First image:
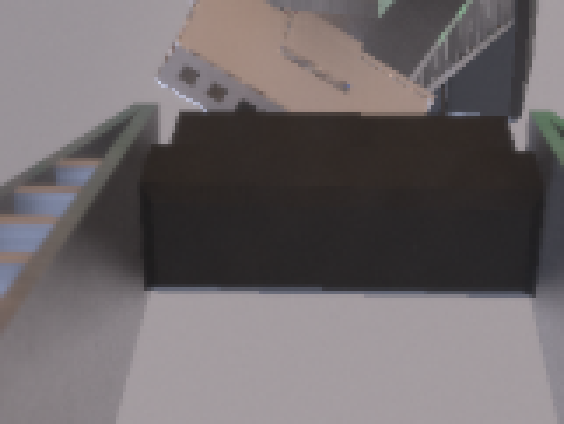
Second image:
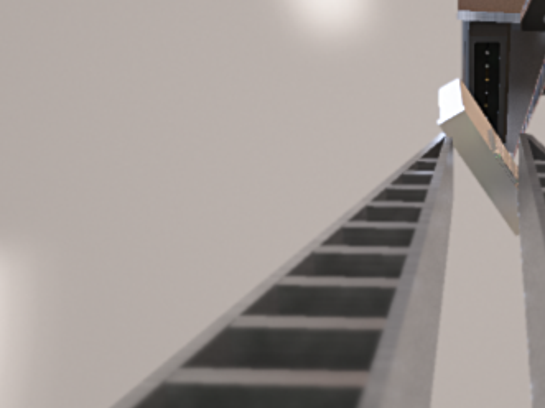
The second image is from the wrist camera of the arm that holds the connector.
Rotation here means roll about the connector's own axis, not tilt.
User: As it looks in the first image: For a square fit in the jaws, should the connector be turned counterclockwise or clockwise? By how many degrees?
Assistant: 31.4° counterclockwise

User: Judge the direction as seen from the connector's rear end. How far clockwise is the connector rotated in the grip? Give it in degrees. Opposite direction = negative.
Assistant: -31.4

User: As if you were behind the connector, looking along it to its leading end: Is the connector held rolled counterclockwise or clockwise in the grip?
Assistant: Counterclockwise
